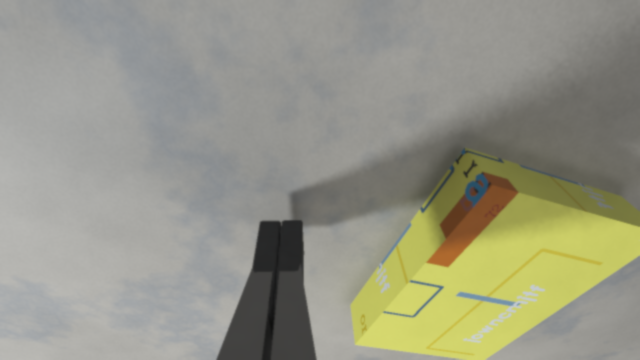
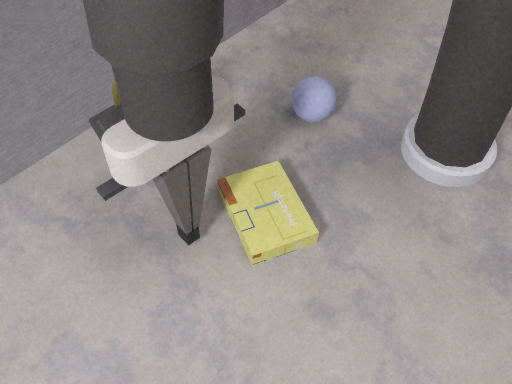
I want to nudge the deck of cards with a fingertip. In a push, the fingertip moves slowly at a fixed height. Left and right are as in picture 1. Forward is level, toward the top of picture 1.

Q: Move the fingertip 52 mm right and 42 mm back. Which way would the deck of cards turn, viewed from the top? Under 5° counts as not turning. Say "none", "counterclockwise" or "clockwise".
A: counterclockwise
